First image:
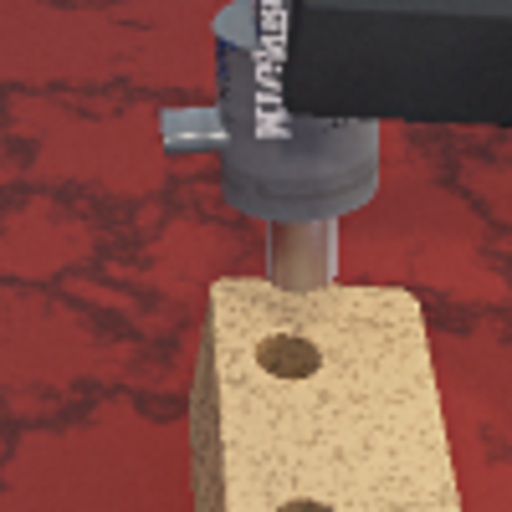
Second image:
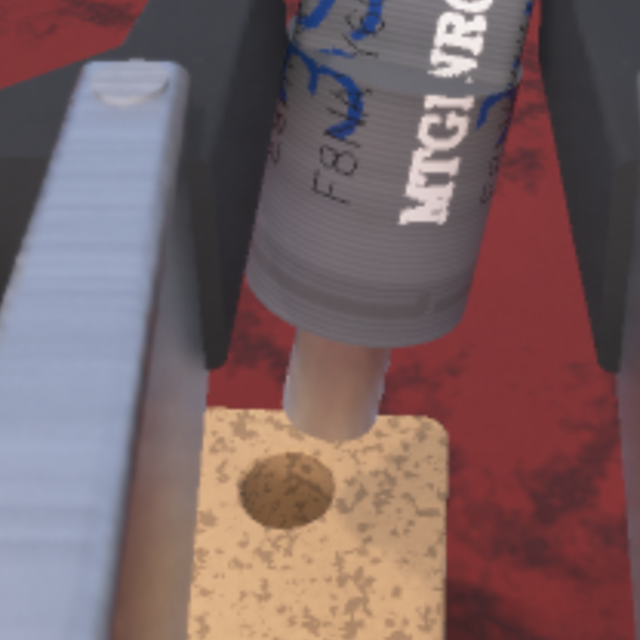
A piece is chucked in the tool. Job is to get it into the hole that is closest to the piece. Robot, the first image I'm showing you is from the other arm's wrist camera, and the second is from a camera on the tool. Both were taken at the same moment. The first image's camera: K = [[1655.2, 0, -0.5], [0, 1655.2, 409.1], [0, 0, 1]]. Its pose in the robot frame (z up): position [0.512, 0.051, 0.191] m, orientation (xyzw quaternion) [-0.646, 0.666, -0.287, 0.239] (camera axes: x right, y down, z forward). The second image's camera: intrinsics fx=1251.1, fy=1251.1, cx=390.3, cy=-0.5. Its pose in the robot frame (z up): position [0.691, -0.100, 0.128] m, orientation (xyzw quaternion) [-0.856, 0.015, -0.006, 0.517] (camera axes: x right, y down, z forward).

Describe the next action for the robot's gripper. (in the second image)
Tilt the piece's top 12.2° to the left and 8.6° nearer to the camera, pivoting on its bottom. Shift the piece 5 mm to the left and 1 mm further from the camera. Then guide it straight in.
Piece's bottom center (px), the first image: [300, 276]
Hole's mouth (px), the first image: [287, 354]
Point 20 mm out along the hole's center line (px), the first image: [313, 251]
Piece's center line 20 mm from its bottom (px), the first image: [298, 151]
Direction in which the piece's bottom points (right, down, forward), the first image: [0.12, 0.81, 0.57]
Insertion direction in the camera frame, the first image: [-0.05, 0.69, 0.72]
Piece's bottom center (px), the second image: [328, 411]
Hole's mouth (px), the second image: [287, 487]
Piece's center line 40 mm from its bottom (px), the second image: [407, 38]
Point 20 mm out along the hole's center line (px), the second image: [278, 340]
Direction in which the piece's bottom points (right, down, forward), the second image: [-0.19, 0.93, 0.30]
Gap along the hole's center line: 11 mm
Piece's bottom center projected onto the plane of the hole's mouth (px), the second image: [332, 490]
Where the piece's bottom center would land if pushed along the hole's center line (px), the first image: [286, 333]
